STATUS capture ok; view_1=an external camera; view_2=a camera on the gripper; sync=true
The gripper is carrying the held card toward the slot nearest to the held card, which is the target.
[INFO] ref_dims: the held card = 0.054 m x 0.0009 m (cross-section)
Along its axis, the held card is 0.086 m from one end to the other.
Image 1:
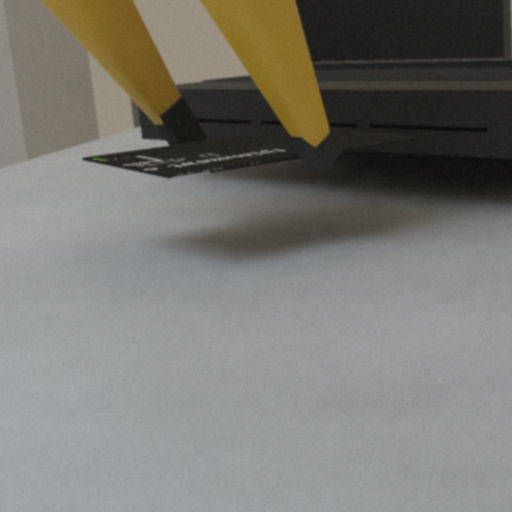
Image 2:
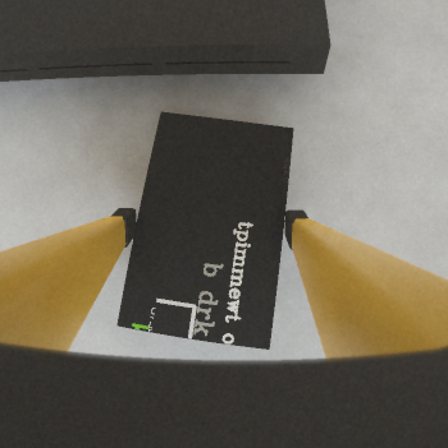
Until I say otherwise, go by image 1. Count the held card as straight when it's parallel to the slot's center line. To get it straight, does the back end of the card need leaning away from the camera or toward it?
Toward the camera
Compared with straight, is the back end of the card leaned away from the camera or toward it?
Away from the camera
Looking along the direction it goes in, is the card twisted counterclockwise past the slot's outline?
No.
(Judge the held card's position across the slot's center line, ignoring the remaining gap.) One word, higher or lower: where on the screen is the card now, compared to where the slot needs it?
higher
